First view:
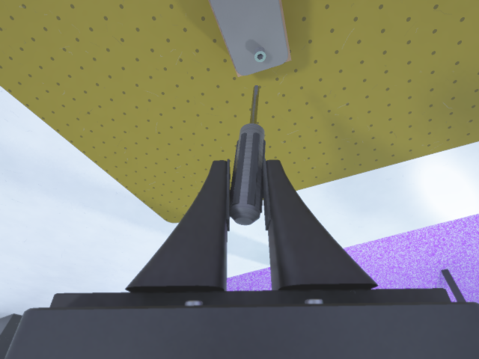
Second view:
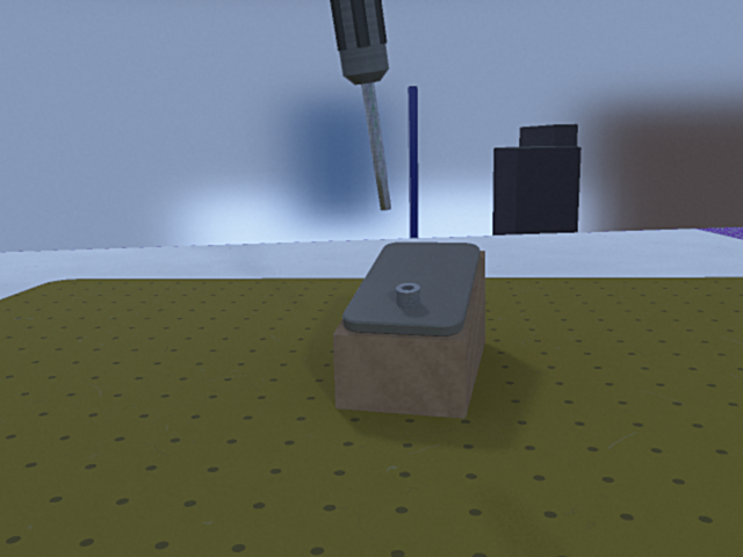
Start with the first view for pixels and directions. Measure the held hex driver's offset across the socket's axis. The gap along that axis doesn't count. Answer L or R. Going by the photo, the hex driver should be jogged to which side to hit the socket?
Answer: R
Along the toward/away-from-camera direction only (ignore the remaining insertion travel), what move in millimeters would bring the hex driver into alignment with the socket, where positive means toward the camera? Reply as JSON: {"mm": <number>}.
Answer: {"mm": 3.8}
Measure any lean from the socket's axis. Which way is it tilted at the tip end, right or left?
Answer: right
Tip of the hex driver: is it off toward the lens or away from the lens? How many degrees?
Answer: Away from the lens, 2°
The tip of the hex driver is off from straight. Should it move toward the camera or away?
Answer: toward
